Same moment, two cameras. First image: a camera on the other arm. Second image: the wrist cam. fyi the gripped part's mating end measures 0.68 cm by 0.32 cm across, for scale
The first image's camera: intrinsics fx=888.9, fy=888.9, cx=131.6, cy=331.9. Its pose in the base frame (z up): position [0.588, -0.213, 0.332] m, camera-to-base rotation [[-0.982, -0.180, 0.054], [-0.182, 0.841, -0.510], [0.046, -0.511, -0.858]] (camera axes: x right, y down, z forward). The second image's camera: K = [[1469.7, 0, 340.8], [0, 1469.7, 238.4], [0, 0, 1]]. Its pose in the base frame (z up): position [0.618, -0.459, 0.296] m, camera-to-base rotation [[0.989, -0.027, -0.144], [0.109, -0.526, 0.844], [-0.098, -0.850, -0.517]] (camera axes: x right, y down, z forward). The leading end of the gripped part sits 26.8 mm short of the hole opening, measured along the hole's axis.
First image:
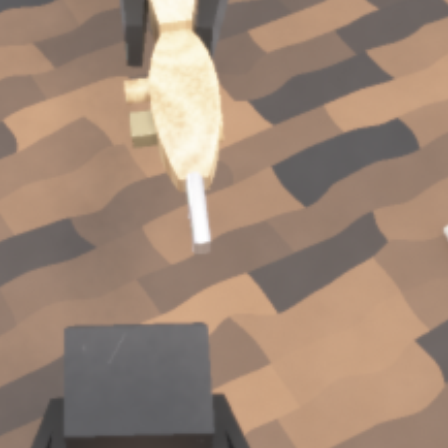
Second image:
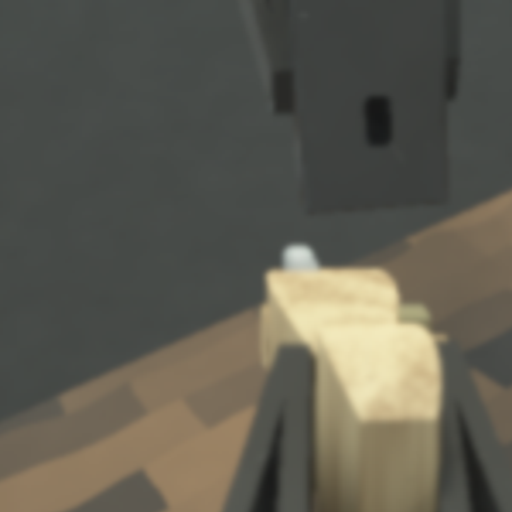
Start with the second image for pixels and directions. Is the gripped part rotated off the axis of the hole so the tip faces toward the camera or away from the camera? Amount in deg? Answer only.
Away, 7°

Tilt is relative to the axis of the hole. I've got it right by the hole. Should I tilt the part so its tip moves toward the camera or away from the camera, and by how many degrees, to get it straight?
Tip toward the camera, 7°

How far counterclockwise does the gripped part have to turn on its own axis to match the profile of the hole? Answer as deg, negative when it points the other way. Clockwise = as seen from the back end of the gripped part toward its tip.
5

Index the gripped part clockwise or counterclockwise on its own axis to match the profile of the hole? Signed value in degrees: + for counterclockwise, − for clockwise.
5

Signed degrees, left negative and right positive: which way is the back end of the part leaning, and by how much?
+5°

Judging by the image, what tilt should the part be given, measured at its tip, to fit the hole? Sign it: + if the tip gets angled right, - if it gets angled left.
5°

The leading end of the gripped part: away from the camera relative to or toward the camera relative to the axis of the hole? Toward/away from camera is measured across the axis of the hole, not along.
Away

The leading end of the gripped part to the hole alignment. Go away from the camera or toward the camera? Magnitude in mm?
Toward, 7 mm

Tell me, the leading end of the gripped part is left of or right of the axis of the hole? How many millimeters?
Left, 15 mm

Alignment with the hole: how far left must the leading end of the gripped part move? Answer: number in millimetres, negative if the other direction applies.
-15
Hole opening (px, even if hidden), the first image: [132, 369]
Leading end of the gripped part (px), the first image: [202, 248]
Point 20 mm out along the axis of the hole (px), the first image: [129, 258]
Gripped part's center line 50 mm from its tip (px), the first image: [172, 9]
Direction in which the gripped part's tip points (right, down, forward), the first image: [0.10, 0.96, -0.25]
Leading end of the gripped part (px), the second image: [297, 273]
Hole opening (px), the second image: [378, 121]
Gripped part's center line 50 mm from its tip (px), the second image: [366, 423]
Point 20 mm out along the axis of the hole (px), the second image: [396, 171]
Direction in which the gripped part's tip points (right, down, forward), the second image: [-0.15, -0.24, 0.96]
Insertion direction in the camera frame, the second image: [-0.09, -0.38, 0.92]
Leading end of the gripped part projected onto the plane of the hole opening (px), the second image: [285, 195]
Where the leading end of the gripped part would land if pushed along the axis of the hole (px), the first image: [210, 386]

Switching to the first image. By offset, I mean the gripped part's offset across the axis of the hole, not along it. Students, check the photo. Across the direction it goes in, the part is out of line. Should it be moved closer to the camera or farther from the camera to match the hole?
Closer

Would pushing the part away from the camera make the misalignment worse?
Yes

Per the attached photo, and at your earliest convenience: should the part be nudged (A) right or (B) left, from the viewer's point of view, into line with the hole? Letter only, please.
B

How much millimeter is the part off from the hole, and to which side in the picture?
13 mm to the right

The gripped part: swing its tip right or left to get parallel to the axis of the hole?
Left

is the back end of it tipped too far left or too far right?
left

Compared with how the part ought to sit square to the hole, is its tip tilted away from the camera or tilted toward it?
Away from the camera
